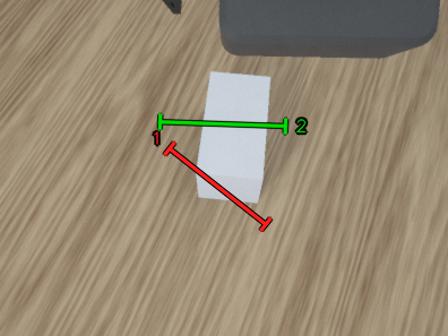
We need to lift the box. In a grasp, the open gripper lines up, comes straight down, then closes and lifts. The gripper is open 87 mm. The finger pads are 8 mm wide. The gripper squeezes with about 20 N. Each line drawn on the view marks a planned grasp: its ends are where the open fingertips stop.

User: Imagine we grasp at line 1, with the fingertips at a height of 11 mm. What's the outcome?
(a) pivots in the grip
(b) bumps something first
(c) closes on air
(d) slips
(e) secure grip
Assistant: d
